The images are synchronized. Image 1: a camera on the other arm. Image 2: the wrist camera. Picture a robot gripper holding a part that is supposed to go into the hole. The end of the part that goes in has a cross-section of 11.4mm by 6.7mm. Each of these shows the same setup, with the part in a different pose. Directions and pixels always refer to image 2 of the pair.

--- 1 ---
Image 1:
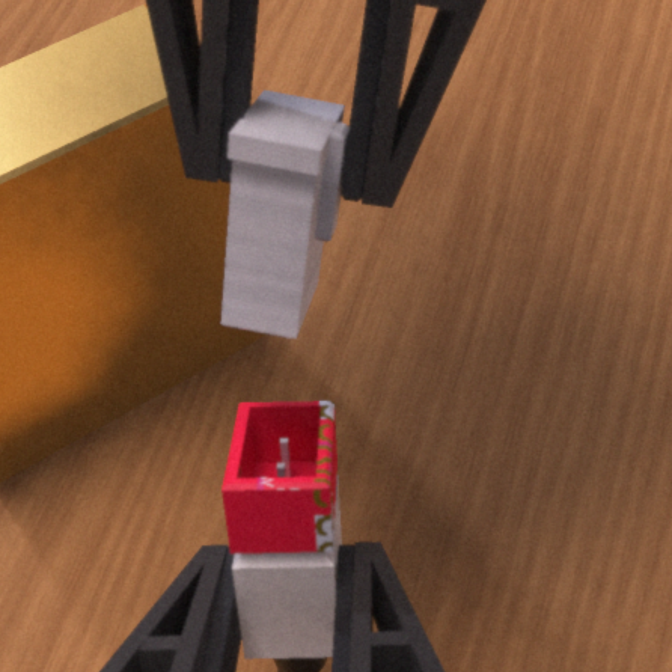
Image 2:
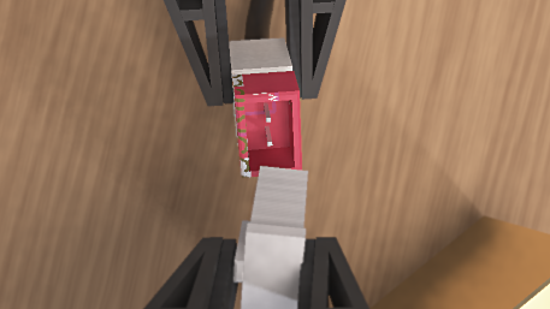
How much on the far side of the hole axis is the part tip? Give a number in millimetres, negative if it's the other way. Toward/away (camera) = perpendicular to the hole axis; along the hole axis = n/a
+4.1

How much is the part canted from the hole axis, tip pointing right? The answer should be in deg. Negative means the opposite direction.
+9.7

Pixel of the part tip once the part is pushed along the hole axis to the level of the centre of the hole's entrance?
(273, 159)

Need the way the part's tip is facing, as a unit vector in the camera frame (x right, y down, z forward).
[-0.01, -0.54, 0.84]

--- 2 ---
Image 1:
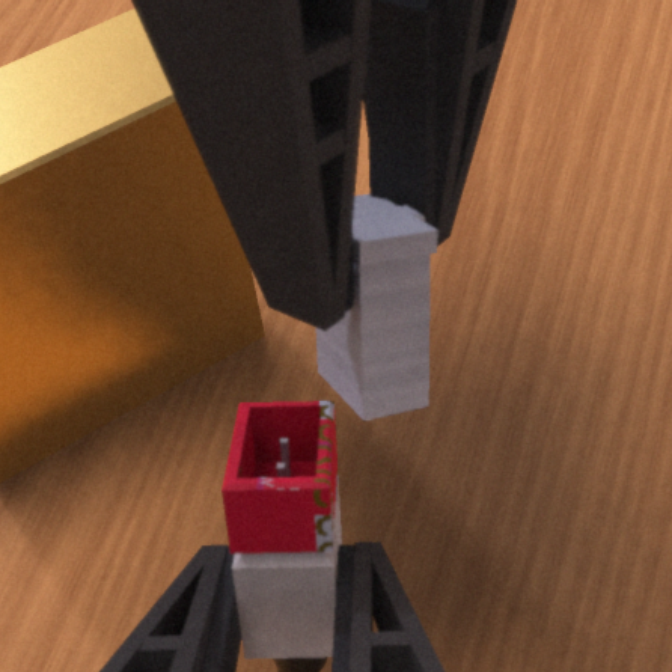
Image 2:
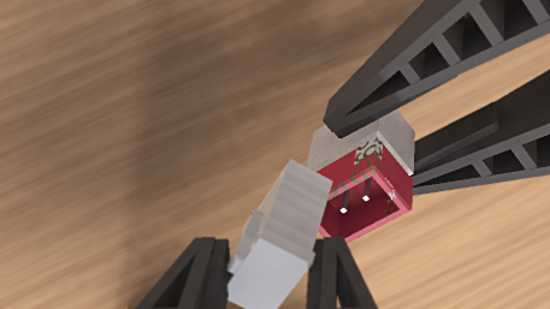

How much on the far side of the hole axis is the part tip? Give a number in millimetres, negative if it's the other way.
-3.3

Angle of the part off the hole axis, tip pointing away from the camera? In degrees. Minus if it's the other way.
-3.8

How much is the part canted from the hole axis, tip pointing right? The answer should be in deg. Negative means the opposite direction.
+4.1

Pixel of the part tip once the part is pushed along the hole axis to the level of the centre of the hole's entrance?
(297, 182)

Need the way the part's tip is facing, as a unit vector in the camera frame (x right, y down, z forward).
[0.16, -0.63, 0.76]

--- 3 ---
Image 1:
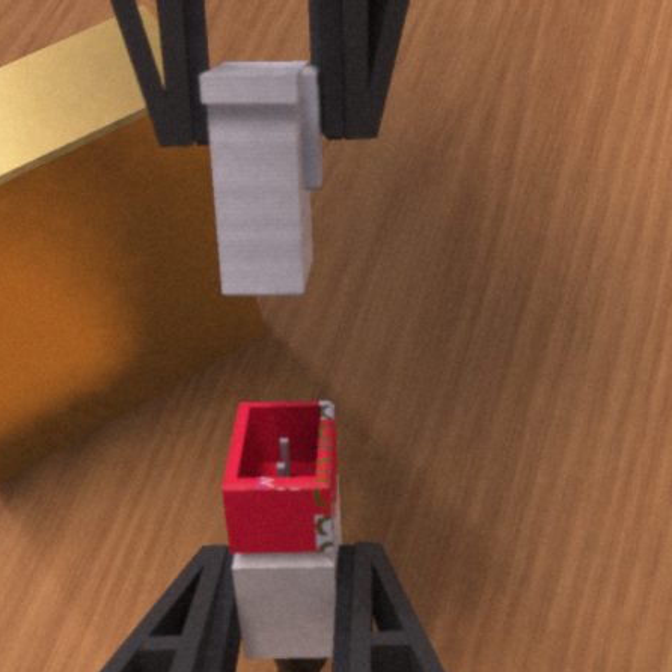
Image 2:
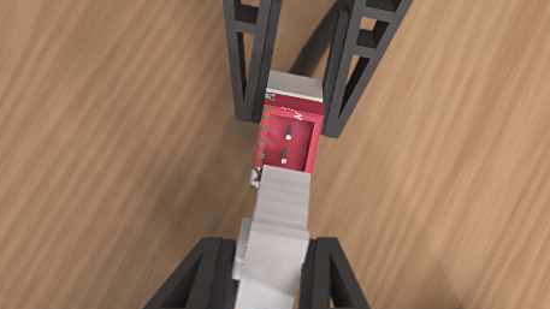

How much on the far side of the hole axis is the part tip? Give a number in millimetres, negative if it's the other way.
+1.6

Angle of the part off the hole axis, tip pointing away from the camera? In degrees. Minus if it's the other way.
-9.8

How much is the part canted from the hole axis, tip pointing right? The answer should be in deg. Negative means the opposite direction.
+1.4

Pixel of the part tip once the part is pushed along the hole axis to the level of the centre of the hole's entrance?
(283, 161)

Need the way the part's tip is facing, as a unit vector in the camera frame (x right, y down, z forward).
[-0.01, -0.54, 0.84]

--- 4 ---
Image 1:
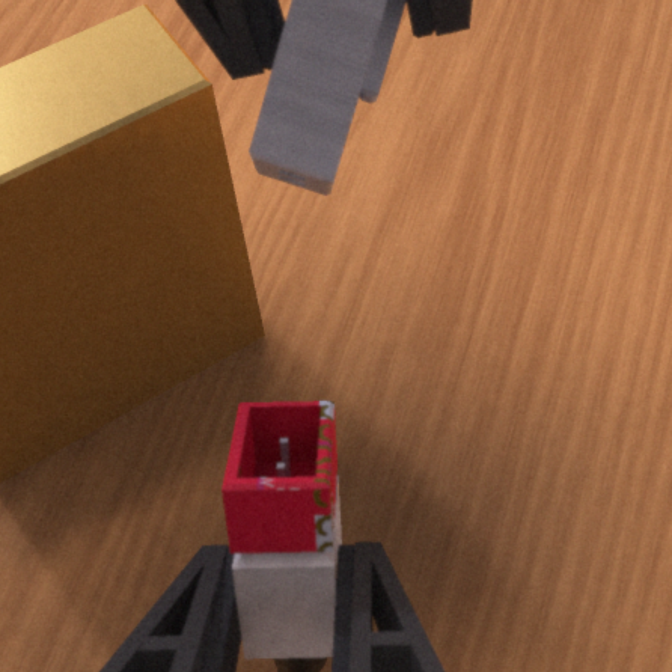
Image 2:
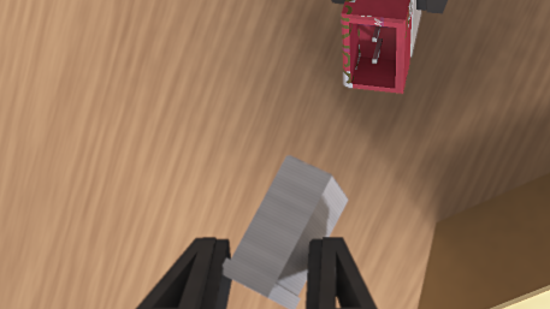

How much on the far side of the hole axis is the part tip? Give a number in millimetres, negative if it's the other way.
+0.8

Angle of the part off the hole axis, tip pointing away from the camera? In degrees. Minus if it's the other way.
-30.8

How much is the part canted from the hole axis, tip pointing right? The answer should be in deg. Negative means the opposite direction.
+11.8

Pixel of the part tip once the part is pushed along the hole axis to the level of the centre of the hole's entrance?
(355, 56)

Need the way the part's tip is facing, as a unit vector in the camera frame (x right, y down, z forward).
[0.45, -0.87, 0.17]
